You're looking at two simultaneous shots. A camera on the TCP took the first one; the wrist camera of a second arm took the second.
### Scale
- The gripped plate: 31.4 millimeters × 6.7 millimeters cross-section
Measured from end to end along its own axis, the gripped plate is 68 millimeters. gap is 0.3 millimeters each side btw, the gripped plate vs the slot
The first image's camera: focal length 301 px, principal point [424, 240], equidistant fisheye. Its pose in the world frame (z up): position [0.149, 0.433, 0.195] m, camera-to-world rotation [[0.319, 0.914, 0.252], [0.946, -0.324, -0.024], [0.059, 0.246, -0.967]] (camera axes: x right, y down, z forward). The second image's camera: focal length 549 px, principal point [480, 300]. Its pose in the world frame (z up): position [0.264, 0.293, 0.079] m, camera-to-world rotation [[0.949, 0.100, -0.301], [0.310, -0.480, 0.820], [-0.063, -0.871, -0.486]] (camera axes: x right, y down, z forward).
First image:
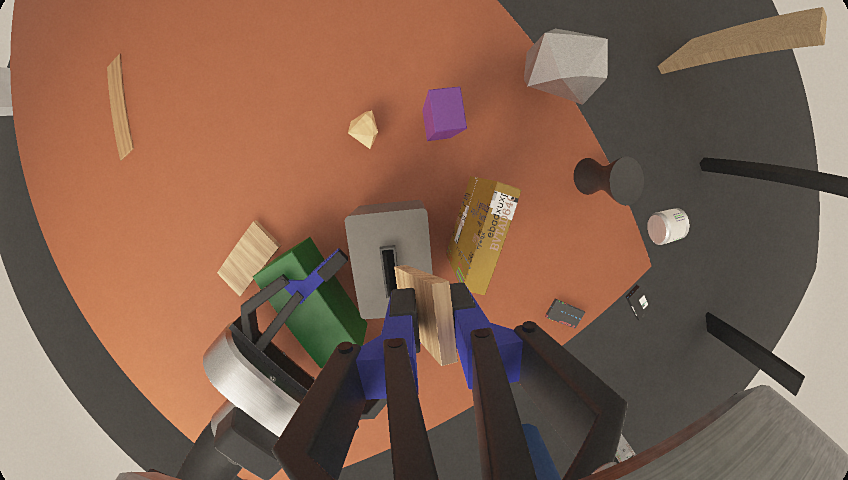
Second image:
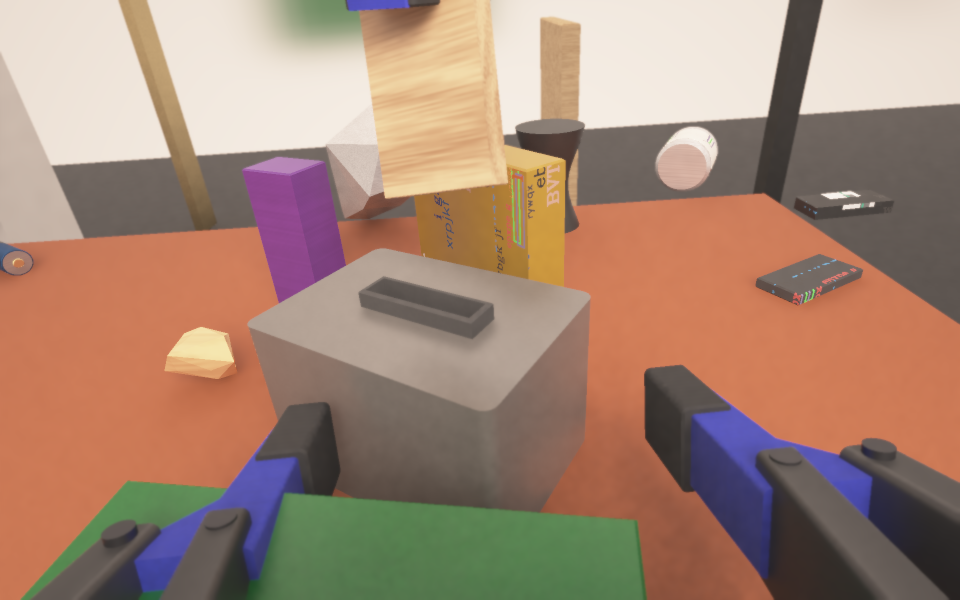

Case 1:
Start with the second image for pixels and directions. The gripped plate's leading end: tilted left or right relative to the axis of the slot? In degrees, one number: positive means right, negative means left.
1
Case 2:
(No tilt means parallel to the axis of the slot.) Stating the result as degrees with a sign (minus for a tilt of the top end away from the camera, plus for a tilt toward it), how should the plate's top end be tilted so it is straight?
+19°
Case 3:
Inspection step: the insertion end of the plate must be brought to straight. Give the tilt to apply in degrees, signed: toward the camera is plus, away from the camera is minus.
-19°
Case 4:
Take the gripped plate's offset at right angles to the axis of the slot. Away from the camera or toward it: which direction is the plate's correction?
Toward the camera.
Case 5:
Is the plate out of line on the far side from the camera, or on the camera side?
On the far side from the camera, 4.5 mm.
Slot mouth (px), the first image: [390, 273]
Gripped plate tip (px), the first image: [403, 292]
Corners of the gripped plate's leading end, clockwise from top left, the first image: [394, 266], [405, 264], [412, 317], [401, 319]
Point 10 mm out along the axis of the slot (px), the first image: [389, 279]
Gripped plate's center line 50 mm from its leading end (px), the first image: [430, 313]
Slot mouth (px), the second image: [423, 296]
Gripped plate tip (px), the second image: [443, 191]
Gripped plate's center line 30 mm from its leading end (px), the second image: [427, 57]
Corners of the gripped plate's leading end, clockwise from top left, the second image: [385, 198], [492, 185], [508, 184], [403, 197]
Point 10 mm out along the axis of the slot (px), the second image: [418, 260]
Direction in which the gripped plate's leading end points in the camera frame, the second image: [0.11, 0.98, 0.18]
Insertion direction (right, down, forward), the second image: [0.06, 0.87, 0.49]
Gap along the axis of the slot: 24.8 mm
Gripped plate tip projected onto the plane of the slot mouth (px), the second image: [452, 285]
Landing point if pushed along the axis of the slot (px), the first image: [403, 277]
